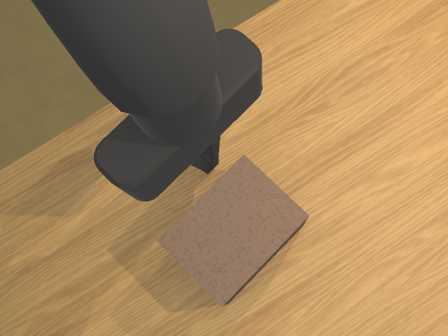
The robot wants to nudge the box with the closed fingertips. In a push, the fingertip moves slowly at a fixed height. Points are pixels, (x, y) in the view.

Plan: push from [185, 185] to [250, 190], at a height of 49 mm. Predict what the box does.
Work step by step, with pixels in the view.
In the view, it goes mostly right.
The center of mass is at [236, 233].
The push's line passes above the center of mass.
Pushing right, above the center of mass, turns it clockwise.
Answer: It slides, and turns clockwise by about 30° (seen from above).
